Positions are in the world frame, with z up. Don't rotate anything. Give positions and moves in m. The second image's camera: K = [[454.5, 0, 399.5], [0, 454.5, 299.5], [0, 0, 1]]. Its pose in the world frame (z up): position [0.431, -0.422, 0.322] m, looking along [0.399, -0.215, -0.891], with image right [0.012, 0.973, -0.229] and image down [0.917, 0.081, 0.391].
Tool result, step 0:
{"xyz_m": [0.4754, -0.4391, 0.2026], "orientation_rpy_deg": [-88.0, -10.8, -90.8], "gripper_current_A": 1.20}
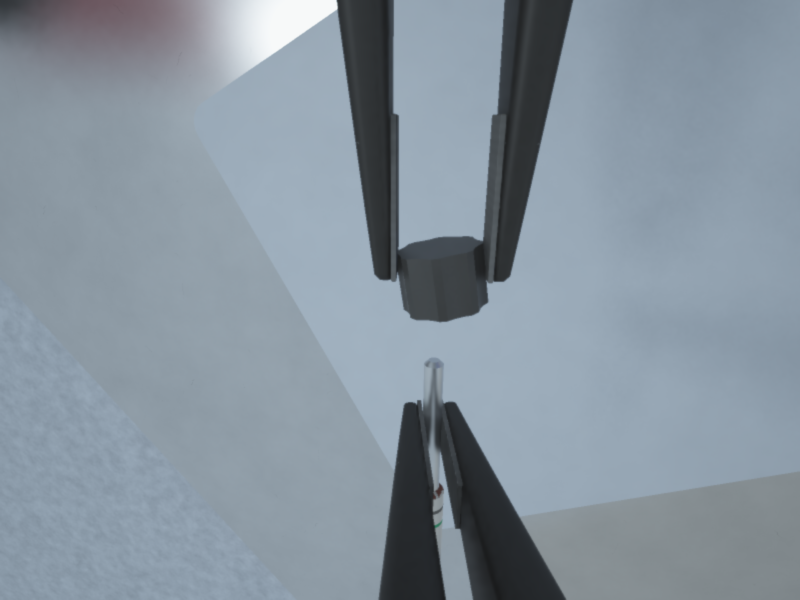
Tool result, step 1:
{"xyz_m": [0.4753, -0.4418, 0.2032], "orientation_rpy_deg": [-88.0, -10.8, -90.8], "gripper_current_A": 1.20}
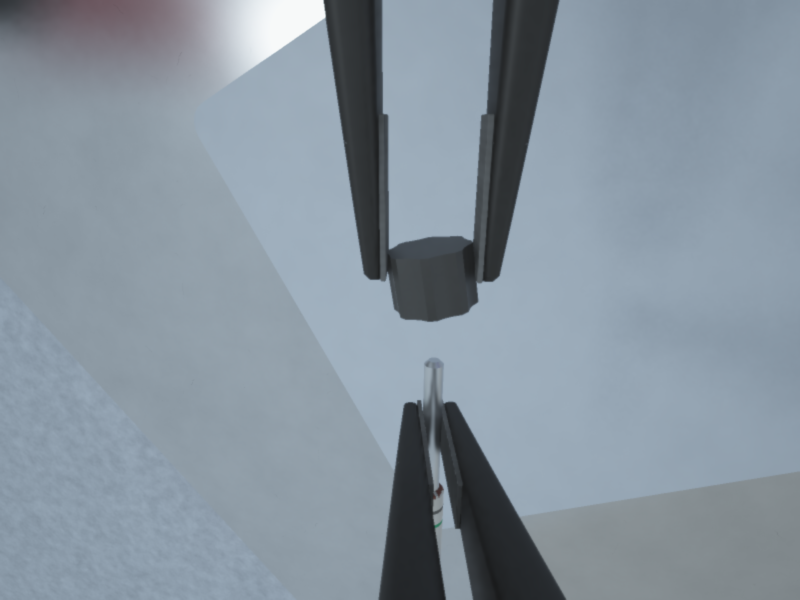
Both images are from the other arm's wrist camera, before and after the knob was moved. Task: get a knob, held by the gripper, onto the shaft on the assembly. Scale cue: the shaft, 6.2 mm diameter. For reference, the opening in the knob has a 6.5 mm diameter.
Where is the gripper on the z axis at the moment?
0.2032

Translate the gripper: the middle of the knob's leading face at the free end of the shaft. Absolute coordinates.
[0.4944, -0.4422, 0.2021]
